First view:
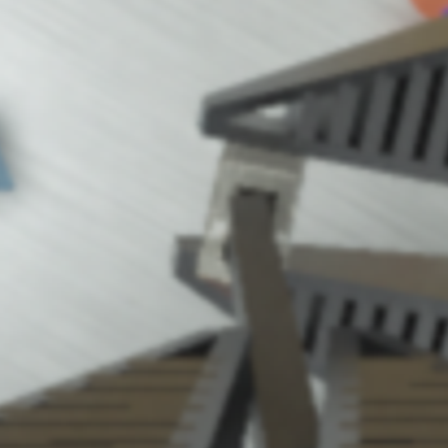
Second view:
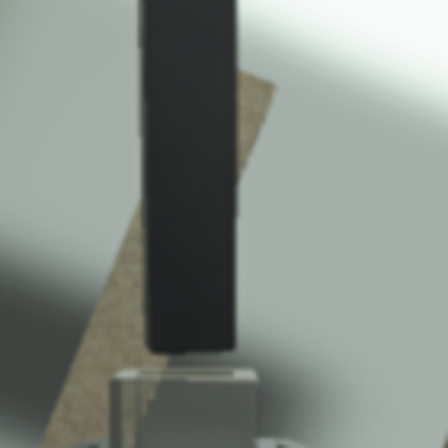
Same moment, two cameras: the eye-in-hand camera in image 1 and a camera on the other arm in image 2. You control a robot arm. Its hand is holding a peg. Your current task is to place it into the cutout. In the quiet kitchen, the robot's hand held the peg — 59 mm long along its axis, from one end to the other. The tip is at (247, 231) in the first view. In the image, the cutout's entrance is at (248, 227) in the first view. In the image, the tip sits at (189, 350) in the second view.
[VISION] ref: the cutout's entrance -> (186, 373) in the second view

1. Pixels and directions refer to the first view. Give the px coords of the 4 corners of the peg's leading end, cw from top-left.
(231, 198), (261, 196), (262, 263), (232, 264)

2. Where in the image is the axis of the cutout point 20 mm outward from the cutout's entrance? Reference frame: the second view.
(186, 174)

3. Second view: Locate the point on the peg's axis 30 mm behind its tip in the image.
(187, 41)

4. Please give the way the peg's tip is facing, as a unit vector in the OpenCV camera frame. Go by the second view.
[-0.02, 0.97, 0.23]

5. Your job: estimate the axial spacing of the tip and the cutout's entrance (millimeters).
2 mm

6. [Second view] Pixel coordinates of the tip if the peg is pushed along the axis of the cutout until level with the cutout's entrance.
(189, 373)

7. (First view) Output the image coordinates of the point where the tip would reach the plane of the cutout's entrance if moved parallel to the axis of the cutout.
(248, 224)

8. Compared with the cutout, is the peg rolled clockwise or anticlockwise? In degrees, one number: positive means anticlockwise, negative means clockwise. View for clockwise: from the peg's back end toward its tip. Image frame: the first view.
+12

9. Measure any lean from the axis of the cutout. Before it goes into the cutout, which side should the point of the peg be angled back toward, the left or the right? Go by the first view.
It should be angled back toward the right.

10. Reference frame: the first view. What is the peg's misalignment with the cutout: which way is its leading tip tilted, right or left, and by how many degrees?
Left, 8 degrees
